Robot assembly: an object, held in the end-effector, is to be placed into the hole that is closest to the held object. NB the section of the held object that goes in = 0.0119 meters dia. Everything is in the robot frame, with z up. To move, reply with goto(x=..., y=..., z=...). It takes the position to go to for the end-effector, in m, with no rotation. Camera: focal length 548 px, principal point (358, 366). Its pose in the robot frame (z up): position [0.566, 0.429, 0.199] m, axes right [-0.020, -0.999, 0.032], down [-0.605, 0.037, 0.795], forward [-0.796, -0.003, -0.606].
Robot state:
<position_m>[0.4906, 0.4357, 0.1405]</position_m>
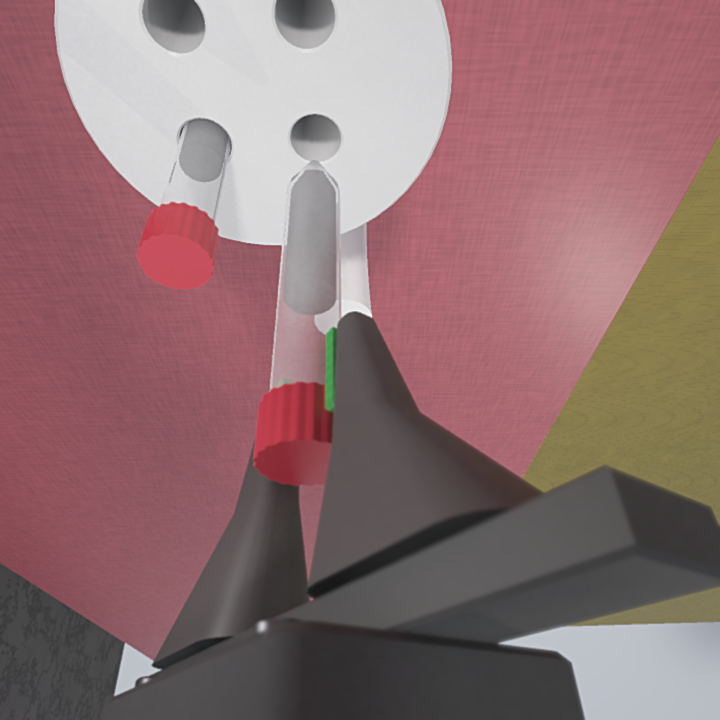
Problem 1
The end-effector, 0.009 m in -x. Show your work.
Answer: Now at [0.4906, 0.4357, 0.1405]
Move by [-0.0090, 0.0000, 0.0000]
x: 0.4906 - 0.0090 = 0.4816
y: 0.4357 + 0.0000 = 0.4357
z: 0.1405 + 0.0000 = 0.1405
Answer: goto(x=0.4816, y=0.4357, z=0.1405)
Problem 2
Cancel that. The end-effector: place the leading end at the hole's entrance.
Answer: goto(x=0.4904, y=0.4356, z=0.1291)
